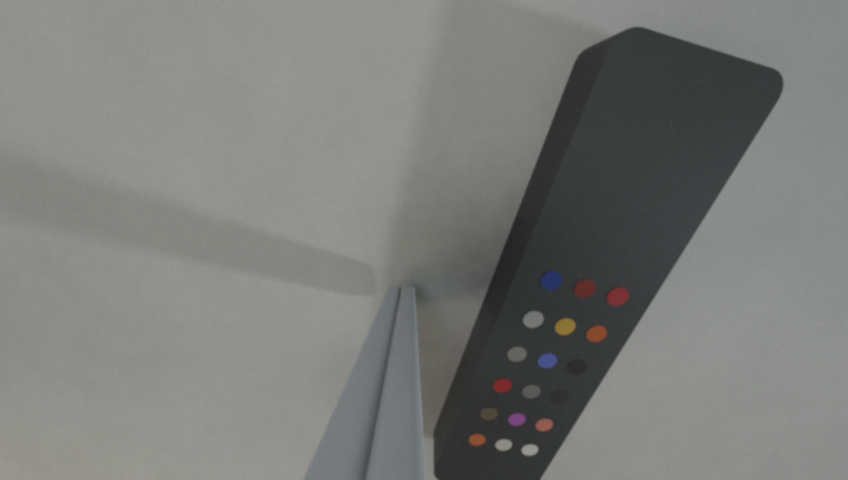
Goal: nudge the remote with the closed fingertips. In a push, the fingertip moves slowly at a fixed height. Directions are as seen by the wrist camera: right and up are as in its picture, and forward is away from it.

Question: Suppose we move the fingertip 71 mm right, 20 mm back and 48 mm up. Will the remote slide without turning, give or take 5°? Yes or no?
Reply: No

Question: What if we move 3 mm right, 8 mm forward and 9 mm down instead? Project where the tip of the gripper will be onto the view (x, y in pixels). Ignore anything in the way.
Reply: (409, 318)

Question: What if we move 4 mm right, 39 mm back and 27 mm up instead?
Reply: (406, 228)
